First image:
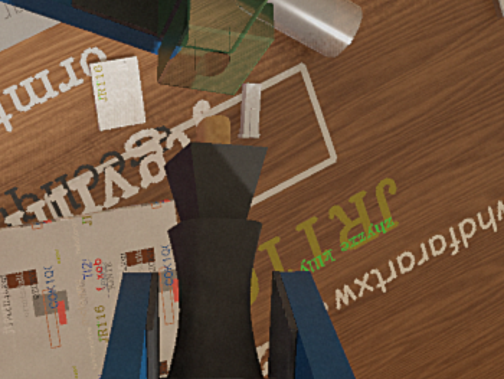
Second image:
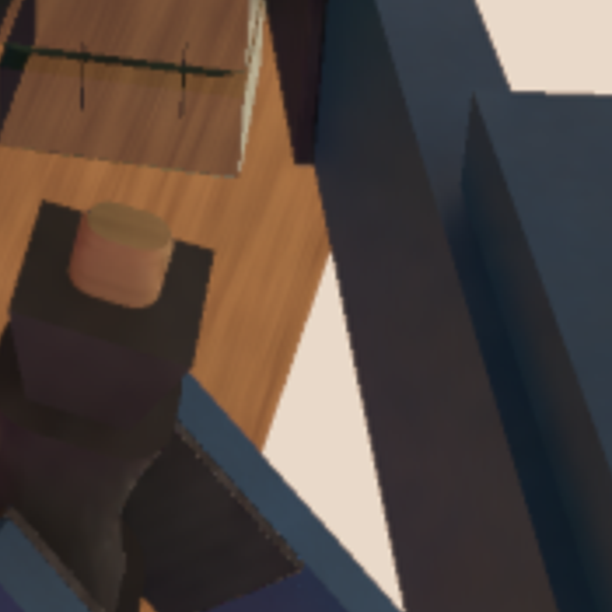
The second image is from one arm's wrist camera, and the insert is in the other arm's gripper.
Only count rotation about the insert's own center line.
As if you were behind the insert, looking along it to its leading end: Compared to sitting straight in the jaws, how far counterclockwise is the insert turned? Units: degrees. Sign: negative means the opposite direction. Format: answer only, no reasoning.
-18
